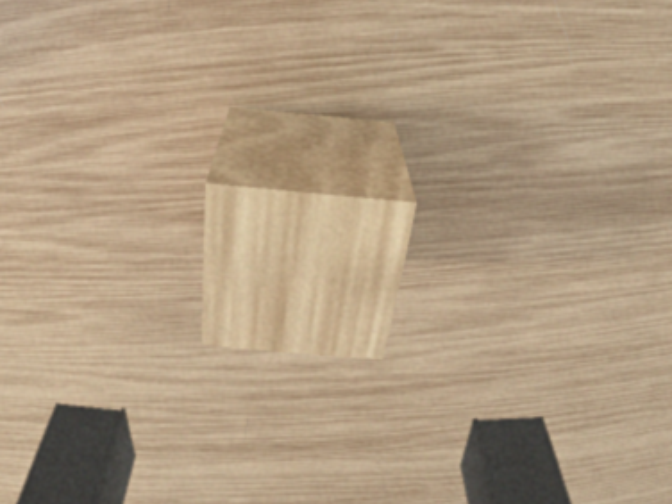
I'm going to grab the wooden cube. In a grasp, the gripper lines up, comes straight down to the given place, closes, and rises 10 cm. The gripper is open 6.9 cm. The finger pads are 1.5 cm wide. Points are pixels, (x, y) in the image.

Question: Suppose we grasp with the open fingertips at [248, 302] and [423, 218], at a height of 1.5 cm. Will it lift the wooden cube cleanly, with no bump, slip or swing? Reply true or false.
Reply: false
